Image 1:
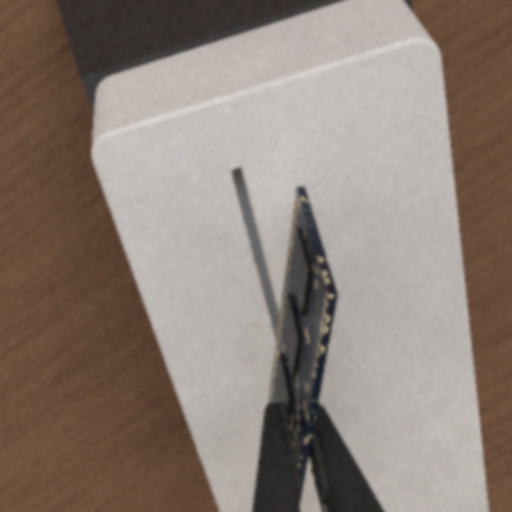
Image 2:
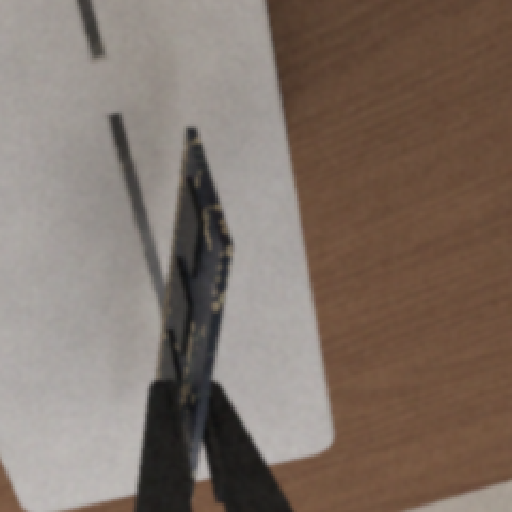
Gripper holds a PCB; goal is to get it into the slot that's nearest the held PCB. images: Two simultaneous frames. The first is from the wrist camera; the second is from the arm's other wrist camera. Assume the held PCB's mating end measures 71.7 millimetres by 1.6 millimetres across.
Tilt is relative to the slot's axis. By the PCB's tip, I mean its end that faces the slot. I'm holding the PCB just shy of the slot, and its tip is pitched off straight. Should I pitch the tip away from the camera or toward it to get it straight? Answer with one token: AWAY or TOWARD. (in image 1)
AWAY
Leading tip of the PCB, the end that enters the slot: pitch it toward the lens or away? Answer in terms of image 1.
Away
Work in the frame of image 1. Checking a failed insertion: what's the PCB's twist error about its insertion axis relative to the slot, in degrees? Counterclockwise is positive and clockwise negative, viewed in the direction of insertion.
-18°
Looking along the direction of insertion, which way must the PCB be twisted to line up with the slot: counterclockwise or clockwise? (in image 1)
counterclockwise
